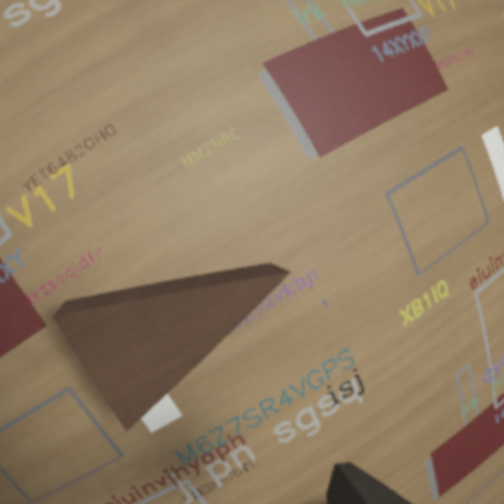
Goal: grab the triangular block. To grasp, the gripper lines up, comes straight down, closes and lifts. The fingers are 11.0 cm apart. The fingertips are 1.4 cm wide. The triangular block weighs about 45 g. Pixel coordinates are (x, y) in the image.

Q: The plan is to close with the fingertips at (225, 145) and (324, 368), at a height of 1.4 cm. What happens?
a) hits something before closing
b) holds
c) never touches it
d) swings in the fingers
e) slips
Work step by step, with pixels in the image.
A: Way in: clear.
The fingers overlap it by 1.4 cm from their tips.
Width at the pads: 0.2 cm
Once gripped, the pads press on it about 20° from head-on.
Weight: about 45 g
Center of mass: (155, 332), 5.8 cm horizontally from the middle of where it's gripped
The pads can hold that.
Answer: b
